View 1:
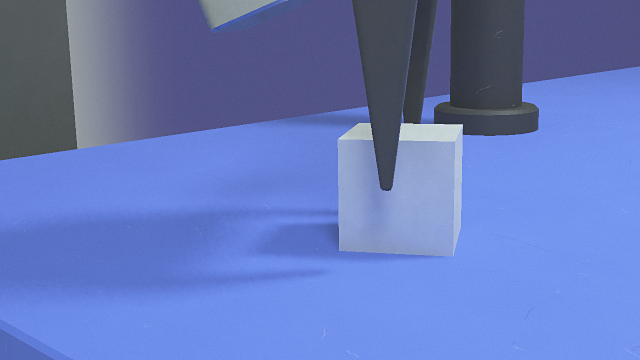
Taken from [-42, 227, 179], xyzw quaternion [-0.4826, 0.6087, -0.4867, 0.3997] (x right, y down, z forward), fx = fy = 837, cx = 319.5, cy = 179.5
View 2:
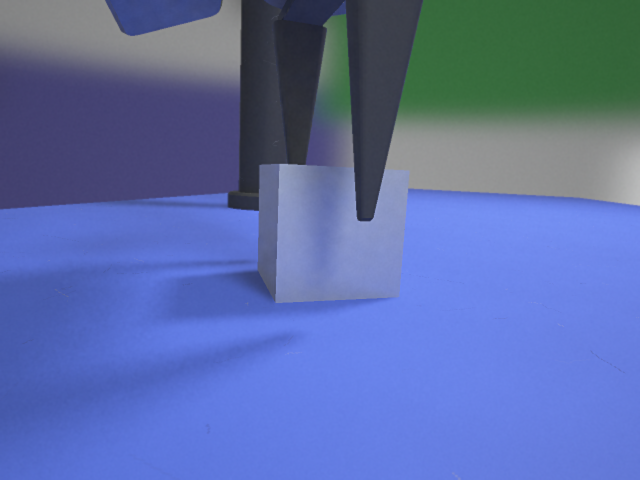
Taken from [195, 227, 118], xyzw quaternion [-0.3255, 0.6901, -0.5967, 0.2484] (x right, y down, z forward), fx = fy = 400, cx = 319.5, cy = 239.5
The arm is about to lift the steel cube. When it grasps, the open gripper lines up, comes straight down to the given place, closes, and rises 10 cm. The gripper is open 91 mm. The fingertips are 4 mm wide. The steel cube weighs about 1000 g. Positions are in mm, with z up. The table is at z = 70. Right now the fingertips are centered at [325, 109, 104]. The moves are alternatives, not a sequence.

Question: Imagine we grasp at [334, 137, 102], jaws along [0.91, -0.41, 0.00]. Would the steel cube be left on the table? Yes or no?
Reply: Yes

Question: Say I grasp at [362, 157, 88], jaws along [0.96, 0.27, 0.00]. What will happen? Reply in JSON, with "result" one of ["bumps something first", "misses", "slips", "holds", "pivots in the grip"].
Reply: {"result": "bumps something first"}

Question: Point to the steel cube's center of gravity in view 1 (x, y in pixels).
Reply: [403, 185]

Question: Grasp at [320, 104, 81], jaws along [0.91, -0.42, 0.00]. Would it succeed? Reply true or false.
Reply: true
